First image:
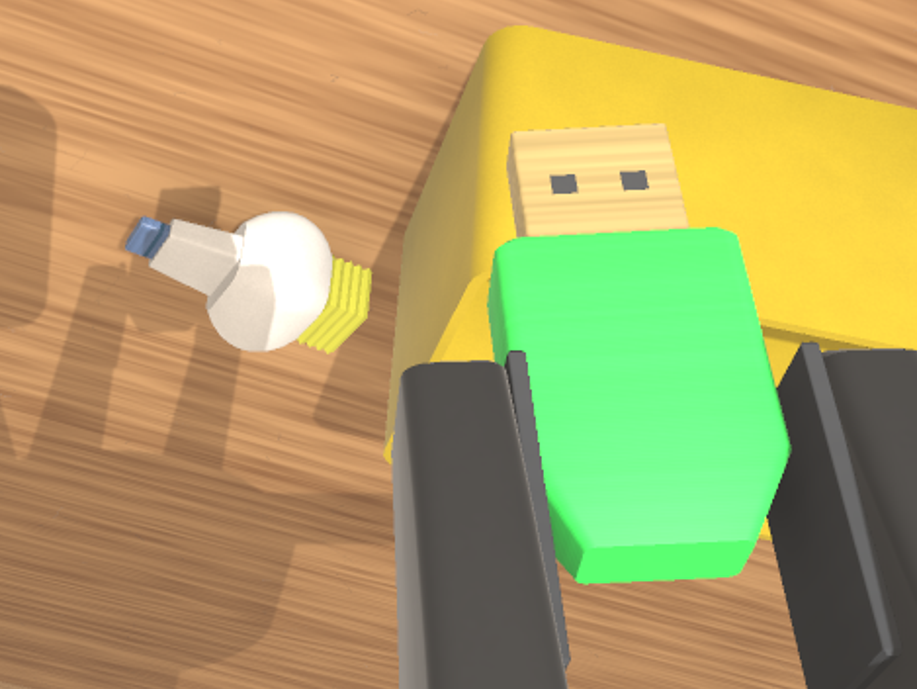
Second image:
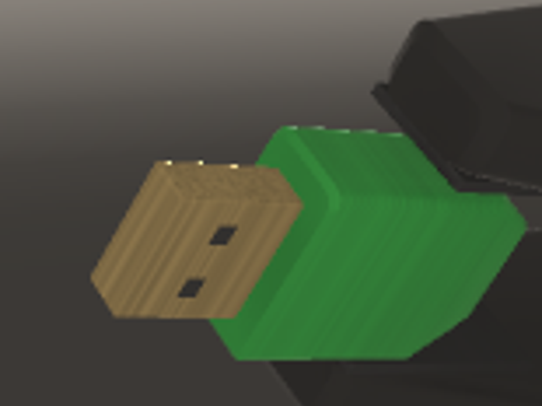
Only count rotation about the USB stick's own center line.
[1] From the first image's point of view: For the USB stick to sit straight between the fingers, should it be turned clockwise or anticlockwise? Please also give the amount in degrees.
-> 2.3° clockwise
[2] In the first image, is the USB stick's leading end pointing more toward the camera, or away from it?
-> Away
